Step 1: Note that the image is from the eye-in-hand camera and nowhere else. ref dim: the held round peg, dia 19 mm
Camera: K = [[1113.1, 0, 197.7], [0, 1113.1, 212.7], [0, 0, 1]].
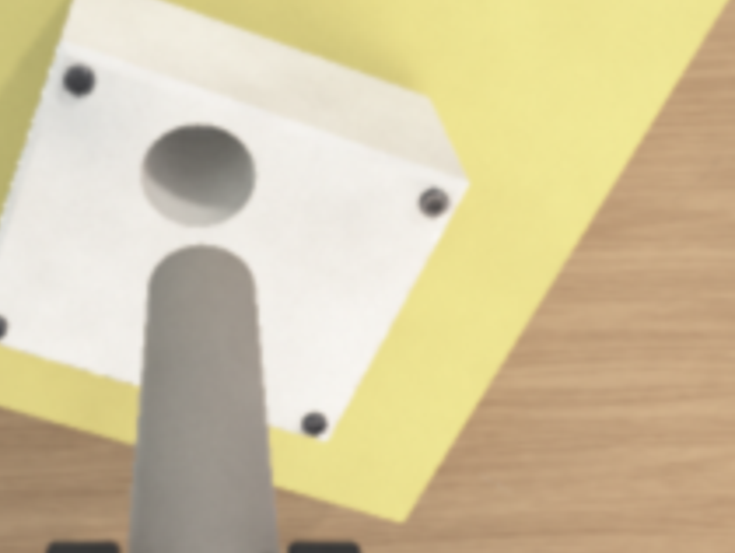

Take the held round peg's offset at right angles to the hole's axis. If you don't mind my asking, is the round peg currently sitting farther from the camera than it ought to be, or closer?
farther

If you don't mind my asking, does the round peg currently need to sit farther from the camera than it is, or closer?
closer

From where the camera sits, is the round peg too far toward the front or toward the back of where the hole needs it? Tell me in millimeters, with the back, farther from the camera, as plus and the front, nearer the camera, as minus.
+6.4 mm
